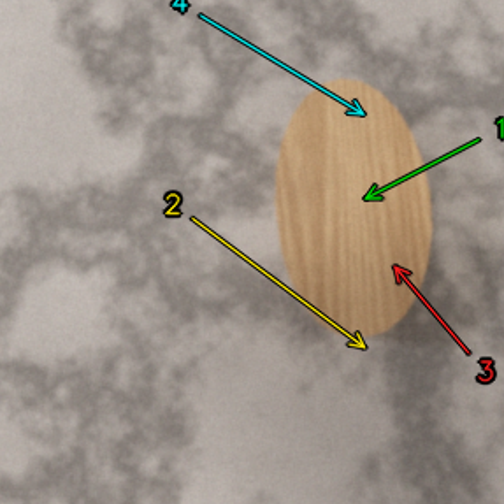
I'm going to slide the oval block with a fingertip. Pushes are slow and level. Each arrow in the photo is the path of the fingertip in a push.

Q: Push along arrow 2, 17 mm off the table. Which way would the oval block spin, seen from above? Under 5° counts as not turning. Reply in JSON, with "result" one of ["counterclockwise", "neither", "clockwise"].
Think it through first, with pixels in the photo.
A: The push goes from (192, 218) to (364, 347).
In the photo, it goes mostly right.
The center of mass is at (348, 208). Projected to the push's height, it's at (350, 204).
The push's line passes below the center of mass.
Pushing right, below the center of mass, turns it counterclockwise.
Answer: {"result": "counterclockwise"}
